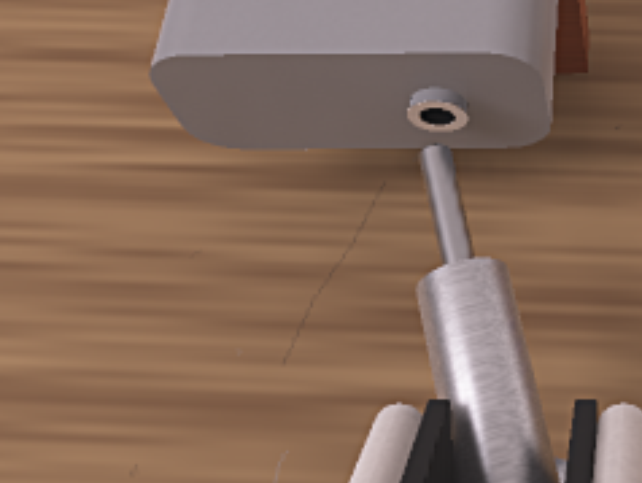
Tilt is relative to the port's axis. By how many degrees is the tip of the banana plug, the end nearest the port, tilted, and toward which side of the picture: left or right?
16° to the left

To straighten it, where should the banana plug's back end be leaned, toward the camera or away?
It should be leaned away from the camera.

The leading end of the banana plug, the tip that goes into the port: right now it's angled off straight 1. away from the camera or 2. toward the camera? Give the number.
1

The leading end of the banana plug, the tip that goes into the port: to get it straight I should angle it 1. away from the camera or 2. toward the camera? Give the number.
2
